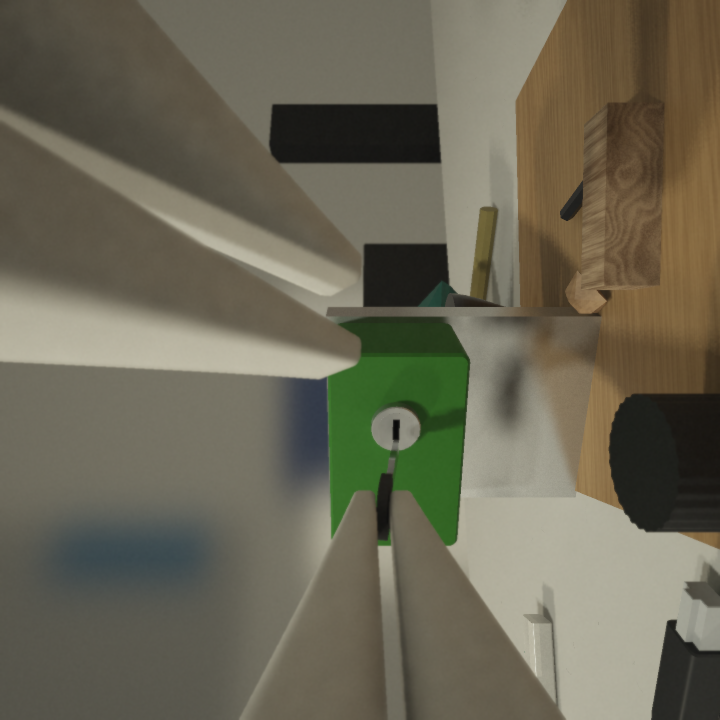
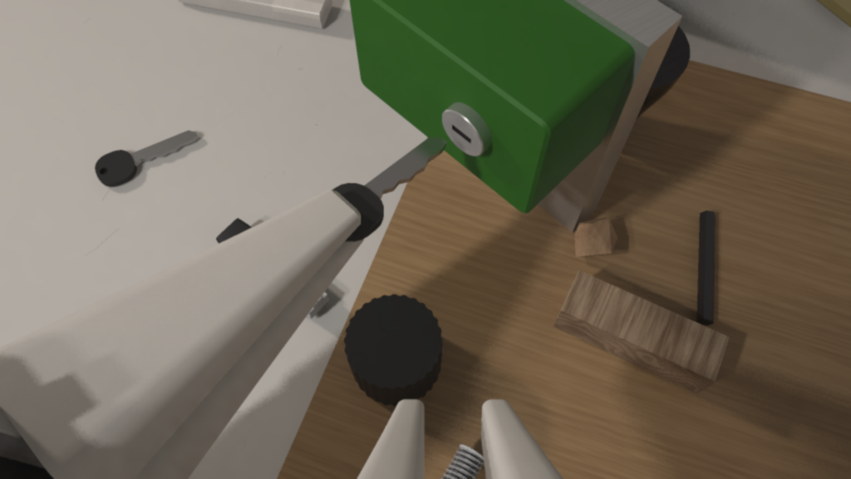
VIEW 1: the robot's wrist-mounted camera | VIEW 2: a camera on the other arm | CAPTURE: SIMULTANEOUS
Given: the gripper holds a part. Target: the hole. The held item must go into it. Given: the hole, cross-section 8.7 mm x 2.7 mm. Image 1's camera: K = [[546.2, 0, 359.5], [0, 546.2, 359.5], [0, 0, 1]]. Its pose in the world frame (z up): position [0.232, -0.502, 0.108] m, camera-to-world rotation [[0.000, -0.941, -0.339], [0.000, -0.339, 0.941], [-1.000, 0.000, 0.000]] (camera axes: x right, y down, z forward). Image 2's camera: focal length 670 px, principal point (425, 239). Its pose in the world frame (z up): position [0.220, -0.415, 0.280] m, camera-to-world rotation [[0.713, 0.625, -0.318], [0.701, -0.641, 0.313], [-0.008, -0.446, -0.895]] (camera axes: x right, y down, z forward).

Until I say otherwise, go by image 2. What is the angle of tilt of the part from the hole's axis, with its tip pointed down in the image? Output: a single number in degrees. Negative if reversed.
3
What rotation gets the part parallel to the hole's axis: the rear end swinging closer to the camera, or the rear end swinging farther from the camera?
Farther
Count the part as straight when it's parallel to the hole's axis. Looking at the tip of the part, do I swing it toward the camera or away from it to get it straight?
Toward
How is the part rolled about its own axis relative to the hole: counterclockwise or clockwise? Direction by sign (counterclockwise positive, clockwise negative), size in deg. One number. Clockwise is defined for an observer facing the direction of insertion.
0
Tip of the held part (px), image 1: (396, 442)
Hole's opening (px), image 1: (396, 429)
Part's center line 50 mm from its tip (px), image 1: (381, 522)
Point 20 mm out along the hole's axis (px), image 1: (399, 455)
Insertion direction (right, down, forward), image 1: [0.00, -0.34, 0.94]
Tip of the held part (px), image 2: (443, 141)
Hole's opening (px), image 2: (461, 134)
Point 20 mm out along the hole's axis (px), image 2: (419, 170)
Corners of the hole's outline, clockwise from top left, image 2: (452, 124), (471, 139), (470, 143), (452, 129)
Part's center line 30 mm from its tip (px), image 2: (379, 190)
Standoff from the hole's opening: 7 mm
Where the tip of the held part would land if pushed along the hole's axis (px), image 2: (457, 130)
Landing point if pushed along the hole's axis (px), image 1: (395, 434)
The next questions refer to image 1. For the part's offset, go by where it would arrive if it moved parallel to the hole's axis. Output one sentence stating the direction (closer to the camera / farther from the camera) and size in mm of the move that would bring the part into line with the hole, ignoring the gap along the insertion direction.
Move it 2 mm closer to the camera.
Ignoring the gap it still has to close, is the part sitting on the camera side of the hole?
No
